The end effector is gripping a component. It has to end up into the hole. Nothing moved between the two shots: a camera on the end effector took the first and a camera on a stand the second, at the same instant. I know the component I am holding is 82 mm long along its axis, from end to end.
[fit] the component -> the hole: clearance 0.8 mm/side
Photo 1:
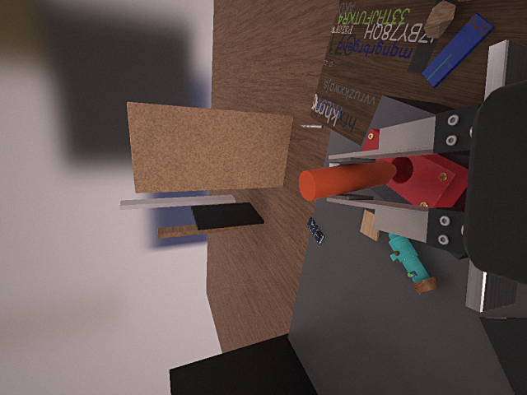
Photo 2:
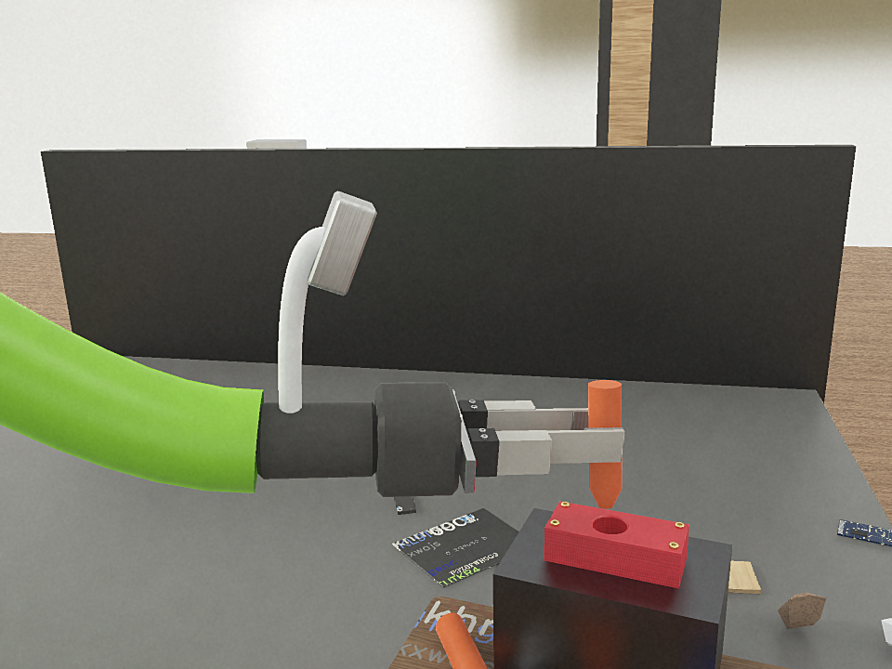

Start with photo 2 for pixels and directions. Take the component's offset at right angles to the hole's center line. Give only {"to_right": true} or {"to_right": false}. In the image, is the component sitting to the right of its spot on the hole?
{"to_right": false}
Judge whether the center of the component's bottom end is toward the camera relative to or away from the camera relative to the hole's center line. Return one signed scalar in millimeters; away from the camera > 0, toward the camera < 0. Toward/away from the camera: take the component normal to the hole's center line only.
-1
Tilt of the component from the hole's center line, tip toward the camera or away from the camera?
Toward
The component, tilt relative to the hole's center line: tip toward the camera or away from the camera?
Toward
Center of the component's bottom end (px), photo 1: [391, 170]
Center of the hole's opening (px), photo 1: [399, 169]
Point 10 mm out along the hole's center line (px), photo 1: [391, 169]
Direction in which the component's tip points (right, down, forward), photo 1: [0.91, -0.17, 0.38]
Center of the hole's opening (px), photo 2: [609, 524]
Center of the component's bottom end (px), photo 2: [605, 505]
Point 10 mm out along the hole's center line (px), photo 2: [610, 511]
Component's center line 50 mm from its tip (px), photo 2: [605, 432]
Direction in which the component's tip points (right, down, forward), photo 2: [0.04, 0.98, 0.20]
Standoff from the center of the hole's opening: 14 mm
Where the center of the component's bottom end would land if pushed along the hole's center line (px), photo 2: [604, 524]
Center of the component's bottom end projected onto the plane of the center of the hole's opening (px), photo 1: [403, 170]
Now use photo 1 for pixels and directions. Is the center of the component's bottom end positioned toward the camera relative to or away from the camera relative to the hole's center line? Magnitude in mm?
Toward, 3 mm
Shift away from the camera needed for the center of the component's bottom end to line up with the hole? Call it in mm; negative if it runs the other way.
3
